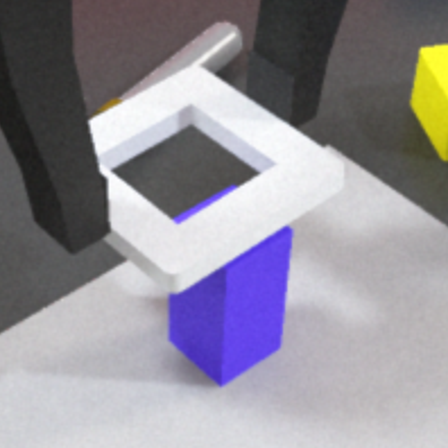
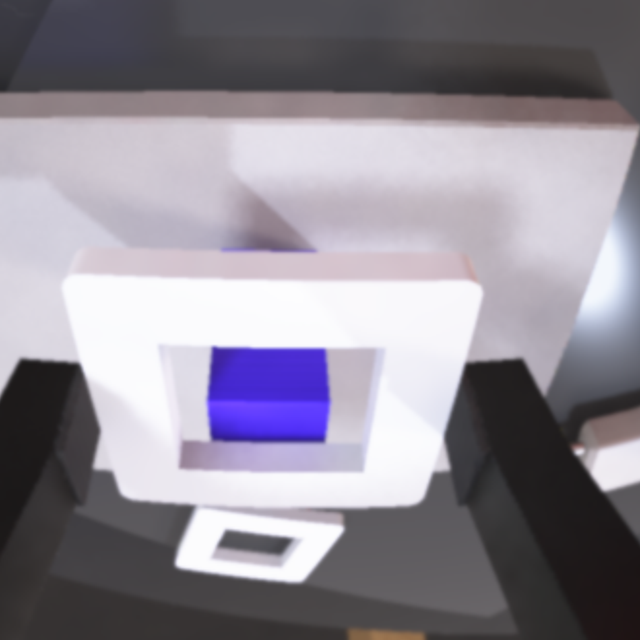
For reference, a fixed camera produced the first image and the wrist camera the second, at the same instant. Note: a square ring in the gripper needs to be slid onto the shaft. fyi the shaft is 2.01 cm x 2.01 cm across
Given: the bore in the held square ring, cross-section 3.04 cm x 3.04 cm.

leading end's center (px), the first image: [185, 181]
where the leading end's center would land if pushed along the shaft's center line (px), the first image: [185, 188]
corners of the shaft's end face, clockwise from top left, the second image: [206, 401], [330, 401], [322, 468], [213, 467]

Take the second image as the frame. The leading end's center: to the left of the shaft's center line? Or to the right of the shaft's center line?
right

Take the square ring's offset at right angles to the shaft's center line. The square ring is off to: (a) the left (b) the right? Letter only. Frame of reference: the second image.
b
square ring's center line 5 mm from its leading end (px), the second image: [271, 411]
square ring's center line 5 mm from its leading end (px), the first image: [185, 165]
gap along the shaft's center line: 2.0 mm
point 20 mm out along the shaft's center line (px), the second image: [267, 538]
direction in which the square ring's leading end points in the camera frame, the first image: [0.04, 0.66, 0.75]
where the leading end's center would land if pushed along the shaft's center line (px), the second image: [272, 376]
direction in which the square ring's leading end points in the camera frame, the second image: [0.02, -0.49, 0.87]

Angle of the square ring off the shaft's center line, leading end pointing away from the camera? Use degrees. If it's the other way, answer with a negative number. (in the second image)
1
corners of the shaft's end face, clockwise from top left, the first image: [168, 222], [234, 185], [293, 229], [227, 269]
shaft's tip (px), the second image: [268, 437]
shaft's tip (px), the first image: [230, 226]

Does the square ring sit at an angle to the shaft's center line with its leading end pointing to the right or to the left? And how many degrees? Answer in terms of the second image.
right, 1°
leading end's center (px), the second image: [272, 386]

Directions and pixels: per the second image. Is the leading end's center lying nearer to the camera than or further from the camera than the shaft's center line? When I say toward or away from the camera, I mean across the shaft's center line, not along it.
nearer

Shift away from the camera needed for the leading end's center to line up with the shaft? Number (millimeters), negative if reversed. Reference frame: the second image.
16.6

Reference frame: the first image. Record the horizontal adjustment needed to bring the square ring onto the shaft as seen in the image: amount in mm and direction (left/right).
10.8 mm right

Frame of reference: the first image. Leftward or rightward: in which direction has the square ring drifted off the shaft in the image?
Leftward
